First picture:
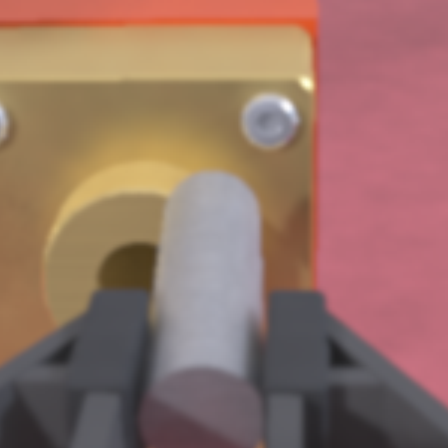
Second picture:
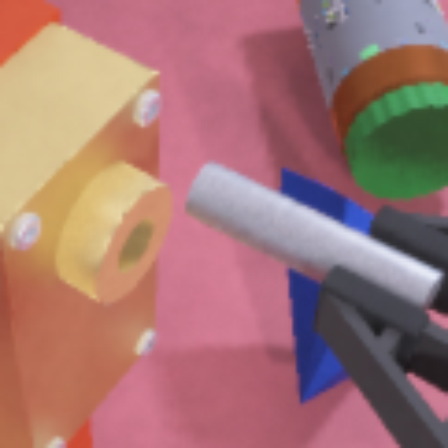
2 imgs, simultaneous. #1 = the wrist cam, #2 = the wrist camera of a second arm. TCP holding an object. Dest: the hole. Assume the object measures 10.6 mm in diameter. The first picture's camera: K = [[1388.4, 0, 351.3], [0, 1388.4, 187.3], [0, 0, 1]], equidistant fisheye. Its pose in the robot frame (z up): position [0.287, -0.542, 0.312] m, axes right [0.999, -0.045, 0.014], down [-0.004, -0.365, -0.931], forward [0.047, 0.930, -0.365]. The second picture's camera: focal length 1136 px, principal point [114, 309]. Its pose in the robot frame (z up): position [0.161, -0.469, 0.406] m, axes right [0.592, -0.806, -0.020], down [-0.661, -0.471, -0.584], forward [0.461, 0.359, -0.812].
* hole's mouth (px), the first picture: [142, 285]
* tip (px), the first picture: [211, 215]
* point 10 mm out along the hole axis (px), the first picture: [134, 322]
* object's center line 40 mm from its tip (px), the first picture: [204, 393]
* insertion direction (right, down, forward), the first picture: [-0.05, -0.37, 0.93]
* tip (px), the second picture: [200, 188]
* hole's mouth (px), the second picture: [136, 245]
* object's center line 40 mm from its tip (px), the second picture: [403, 288]
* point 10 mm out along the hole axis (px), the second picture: [180, 269]
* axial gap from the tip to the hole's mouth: 7.9 mm
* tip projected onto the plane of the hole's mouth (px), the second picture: [165, 170]
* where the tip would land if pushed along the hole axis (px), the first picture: [215, 189]

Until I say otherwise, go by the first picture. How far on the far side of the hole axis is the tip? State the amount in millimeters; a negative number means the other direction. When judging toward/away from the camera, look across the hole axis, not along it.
-13.9

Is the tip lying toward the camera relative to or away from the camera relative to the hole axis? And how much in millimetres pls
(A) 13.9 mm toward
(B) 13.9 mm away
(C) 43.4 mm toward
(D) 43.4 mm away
A

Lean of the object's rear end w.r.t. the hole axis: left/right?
right

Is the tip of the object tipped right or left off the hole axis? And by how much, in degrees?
left, 2°

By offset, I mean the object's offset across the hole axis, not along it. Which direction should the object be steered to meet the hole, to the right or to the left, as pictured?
It should be steered to the left.

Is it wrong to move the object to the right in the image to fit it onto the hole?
Yes

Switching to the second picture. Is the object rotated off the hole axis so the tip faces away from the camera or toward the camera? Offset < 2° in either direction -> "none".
none
